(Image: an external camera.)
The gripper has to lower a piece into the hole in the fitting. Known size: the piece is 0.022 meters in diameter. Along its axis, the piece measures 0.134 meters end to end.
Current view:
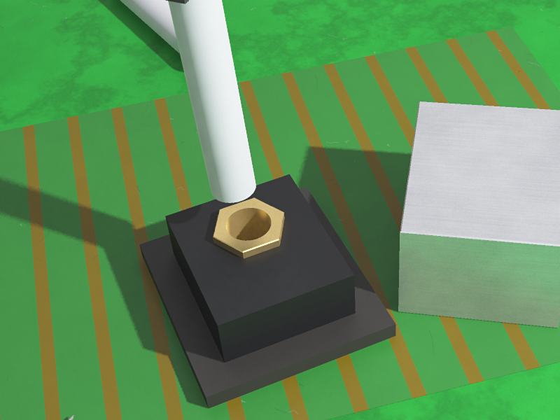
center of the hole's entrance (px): (248, 223)
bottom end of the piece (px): (233, 187)
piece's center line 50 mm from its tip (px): (216, 104)
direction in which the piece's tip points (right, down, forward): [0.12, 0.74, 0.66]
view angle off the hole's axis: 44.6 deg
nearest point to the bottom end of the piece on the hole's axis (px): (244, 192)

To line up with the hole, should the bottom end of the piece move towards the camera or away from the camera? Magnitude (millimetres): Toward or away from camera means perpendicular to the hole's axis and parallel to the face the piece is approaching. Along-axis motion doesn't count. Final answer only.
towards, 4.0 mm

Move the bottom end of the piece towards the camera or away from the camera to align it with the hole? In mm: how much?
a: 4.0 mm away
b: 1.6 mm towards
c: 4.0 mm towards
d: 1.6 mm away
c

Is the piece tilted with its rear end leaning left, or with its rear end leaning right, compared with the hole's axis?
left

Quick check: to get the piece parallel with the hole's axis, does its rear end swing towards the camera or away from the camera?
towards

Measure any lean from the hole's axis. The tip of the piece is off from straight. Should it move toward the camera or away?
away

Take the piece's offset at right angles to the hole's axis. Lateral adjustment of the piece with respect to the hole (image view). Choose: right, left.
Right

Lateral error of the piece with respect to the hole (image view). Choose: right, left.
Left
